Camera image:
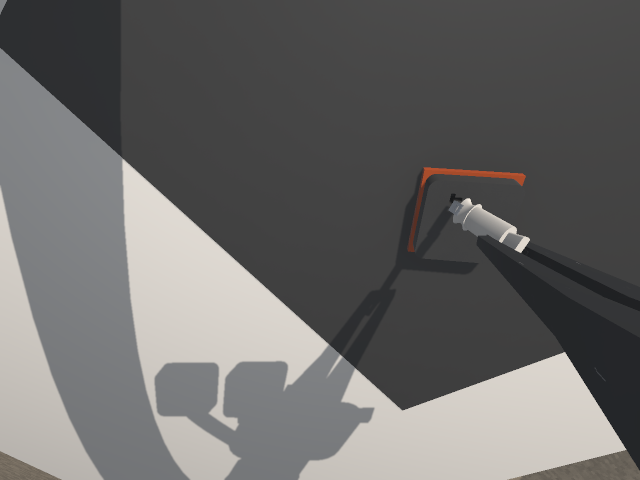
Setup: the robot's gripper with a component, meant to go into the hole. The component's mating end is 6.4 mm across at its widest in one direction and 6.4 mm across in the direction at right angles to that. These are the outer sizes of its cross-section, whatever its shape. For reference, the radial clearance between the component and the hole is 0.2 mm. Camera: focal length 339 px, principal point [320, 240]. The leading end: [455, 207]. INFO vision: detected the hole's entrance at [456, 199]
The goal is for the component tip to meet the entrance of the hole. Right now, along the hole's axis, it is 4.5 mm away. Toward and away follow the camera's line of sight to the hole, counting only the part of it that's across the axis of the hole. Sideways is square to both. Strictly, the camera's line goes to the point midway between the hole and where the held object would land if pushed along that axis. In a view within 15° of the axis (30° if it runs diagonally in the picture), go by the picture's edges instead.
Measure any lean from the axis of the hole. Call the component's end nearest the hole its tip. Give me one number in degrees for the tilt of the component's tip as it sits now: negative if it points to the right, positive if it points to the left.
+13°
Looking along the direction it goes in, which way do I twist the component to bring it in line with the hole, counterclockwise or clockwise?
Twist it 23° counterclockwise.
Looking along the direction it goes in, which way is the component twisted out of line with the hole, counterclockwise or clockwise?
It's twisted 23° clockwise out of line.
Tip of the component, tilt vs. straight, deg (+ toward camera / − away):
-4°
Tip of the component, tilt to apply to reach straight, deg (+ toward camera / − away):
4°
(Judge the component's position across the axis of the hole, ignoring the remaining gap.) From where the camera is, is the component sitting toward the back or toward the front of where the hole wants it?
back
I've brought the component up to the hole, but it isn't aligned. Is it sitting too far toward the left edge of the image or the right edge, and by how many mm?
The left edge, 2 mm
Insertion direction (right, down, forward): [0.10, -0.52, 0.85]
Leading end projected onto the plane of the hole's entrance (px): [453, 203]
